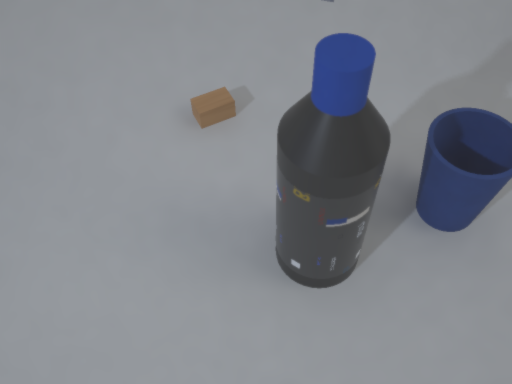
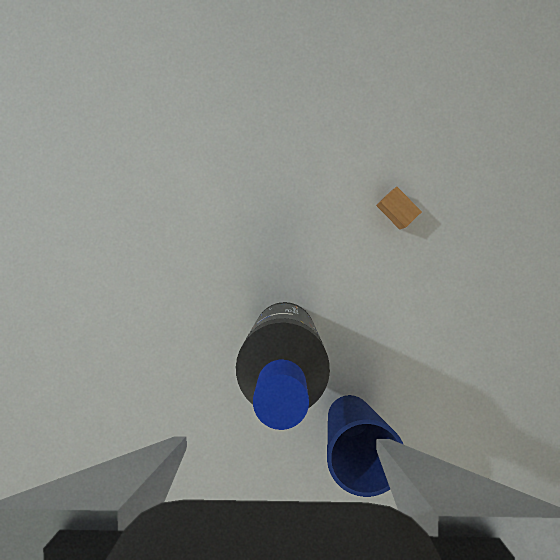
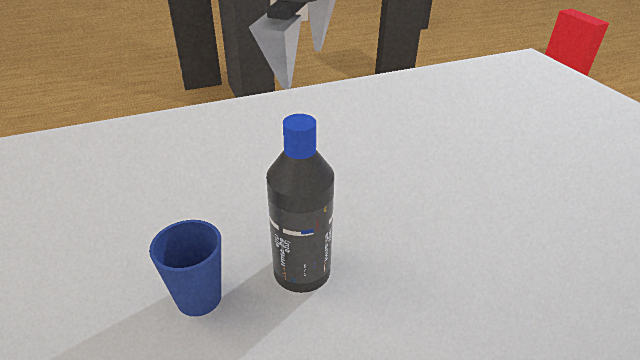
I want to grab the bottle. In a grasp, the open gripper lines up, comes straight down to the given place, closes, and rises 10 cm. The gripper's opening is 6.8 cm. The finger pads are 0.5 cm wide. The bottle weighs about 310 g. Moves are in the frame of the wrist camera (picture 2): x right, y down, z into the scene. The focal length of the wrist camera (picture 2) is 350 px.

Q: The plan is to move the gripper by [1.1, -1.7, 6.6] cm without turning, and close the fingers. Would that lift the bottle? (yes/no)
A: no
